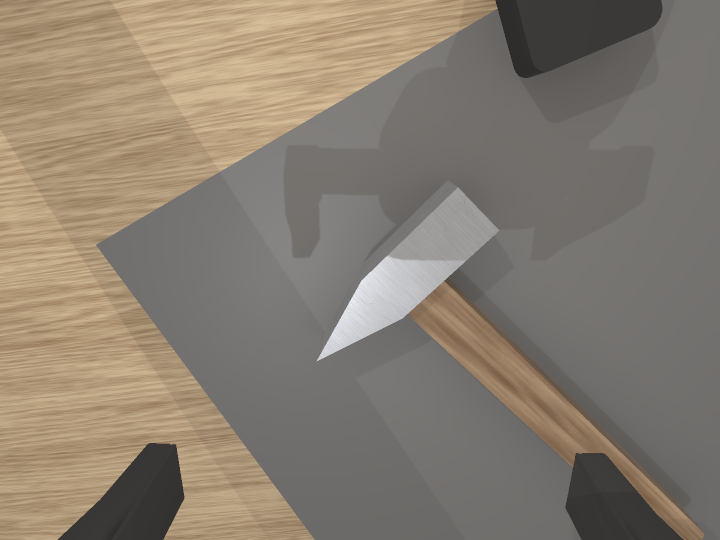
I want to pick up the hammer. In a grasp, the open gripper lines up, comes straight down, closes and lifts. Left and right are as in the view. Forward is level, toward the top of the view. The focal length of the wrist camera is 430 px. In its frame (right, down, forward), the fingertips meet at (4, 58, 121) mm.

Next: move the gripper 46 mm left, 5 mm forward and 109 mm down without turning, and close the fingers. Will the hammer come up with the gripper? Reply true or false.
false

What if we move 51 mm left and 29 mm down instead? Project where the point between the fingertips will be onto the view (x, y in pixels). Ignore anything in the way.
(226, 408)

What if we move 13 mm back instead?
(372, 511)

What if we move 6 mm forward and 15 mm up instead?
(373, 503)

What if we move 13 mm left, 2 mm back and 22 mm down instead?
(332, 429)

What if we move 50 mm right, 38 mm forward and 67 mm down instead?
(500, 273)

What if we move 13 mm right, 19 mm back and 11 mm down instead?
(414, 498)
